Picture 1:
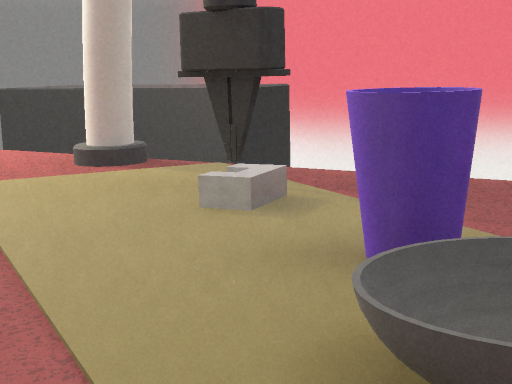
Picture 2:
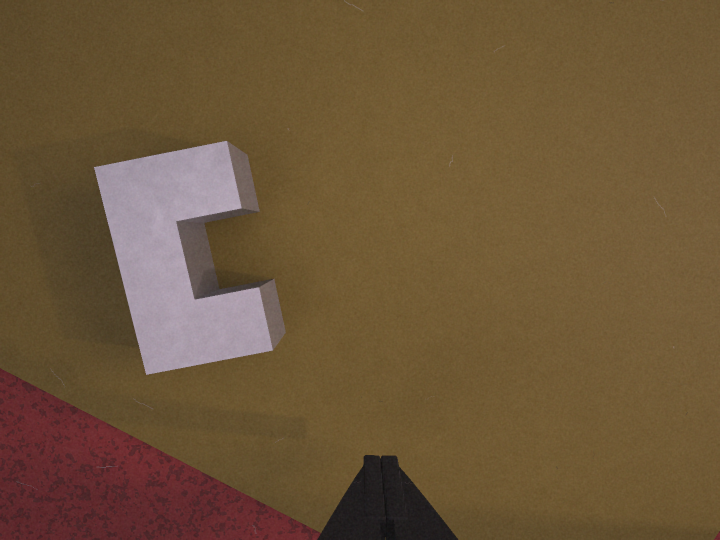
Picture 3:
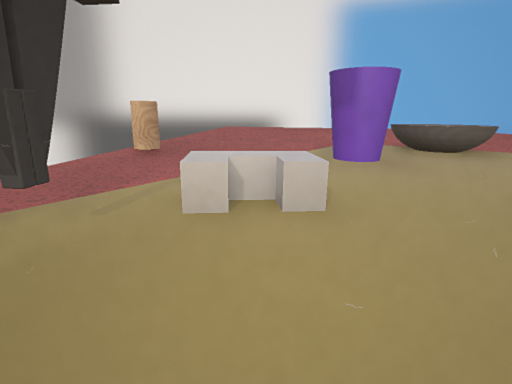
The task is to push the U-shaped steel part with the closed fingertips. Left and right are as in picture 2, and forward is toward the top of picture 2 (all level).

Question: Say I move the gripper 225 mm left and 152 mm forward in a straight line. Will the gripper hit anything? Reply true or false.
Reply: true
